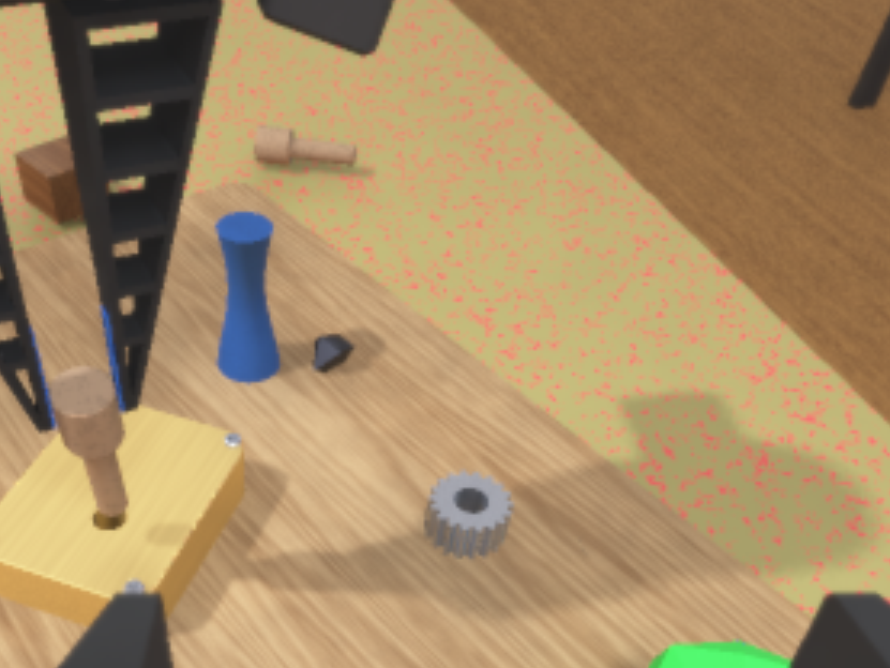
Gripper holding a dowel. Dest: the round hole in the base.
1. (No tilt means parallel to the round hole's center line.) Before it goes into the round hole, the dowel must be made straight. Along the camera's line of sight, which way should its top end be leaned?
Away from the camera
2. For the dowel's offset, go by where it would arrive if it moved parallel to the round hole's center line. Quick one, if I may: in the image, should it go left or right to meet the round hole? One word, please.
left
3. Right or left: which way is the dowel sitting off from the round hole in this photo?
right
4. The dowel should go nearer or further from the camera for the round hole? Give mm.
Further, 11 mm.
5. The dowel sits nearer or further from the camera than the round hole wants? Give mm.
Nearer, 11 mm.
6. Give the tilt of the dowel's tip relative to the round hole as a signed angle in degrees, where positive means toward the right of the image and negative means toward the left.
+2°
